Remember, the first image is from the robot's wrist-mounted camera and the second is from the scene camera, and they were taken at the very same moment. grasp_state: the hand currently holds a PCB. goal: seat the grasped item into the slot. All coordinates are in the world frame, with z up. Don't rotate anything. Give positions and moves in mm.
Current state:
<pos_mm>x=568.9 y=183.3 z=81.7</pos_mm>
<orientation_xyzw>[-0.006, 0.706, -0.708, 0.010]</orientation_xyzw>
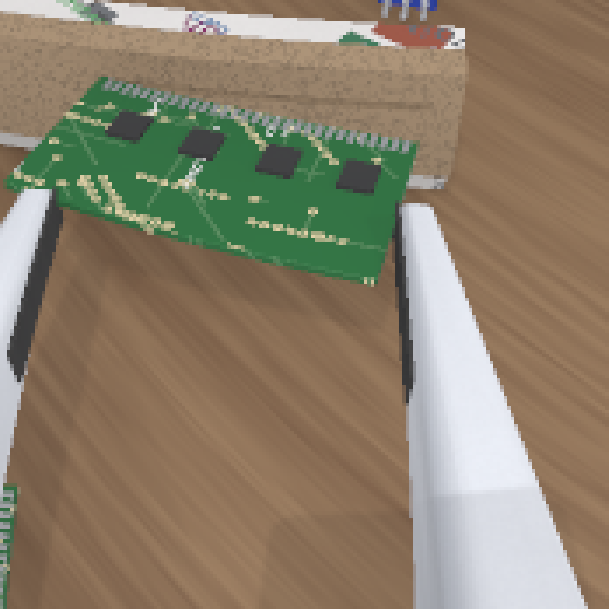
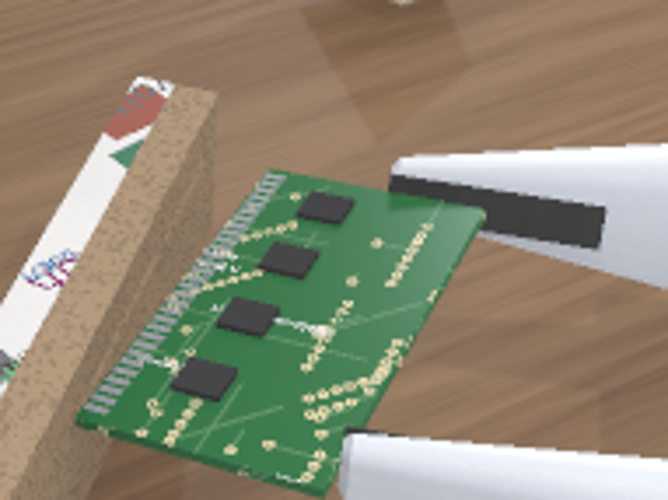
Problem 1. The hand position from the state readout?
x=568.9 y=183.3 z=81.7
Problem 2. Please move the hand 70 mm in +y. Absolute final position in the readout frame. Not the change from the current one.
x=568.9 y=253.3 z=81.7
